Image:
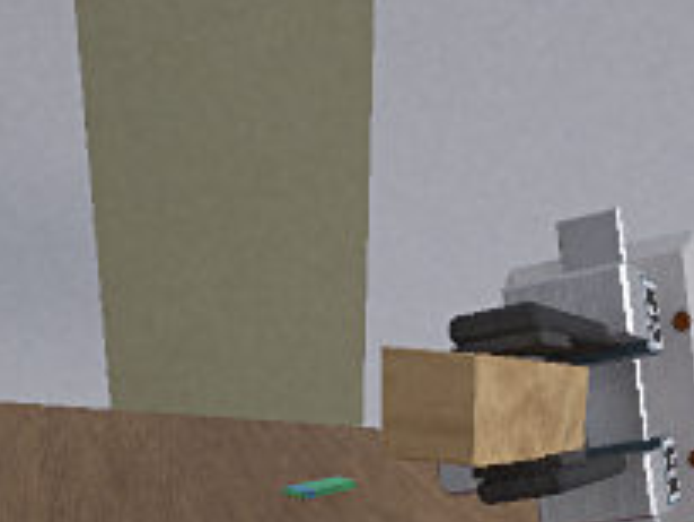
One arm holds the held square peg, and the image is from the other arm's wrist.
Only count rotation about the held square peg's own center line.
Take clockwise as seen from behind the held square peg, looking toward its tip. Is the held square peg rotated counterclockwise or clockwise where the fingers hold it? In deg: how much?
14° counterclockwise

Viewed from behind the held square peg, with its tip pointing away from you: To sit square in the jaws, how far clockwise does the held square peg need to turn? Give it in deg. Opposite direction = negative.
14

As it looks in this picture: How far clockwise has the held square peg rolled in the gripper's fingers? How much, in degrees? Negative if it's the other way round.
14

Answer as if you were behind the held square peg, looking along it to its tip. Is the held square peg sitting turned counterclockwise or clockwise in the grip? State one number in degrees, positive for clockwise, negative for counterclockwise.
-14
